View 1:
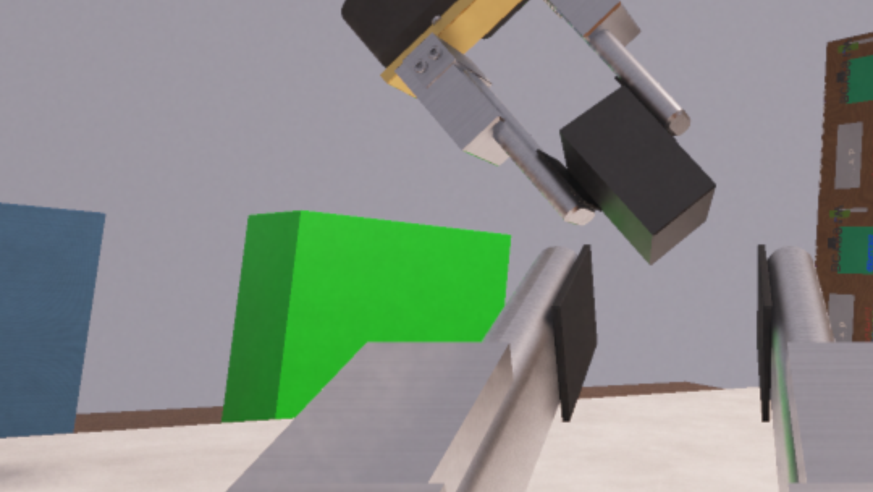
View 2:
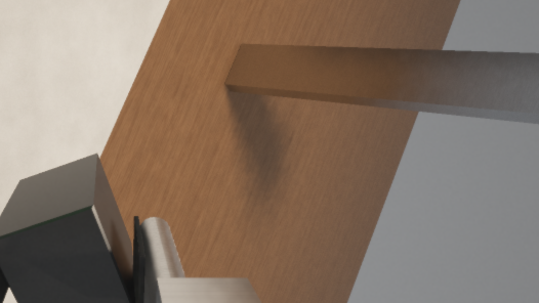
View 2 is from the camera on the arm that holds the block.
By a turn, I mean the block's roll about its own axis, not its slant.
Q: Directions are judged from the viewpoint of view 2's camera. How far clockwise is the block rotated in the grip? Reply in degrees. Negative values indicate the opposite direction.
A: -20
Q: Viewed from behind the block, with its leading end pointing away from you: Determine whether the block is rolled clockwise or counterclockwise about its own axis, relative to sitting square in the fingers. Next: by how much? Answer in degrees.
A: counterclockwise, 20 deg
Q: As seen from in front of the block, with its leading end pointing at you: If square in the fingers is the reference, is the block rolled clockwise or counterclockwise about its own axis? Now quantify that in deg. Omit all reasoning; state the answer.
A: clockwise, 20 deg
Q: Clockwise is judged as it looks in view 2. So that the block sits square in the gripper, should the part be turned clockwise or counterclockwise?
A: clockwise
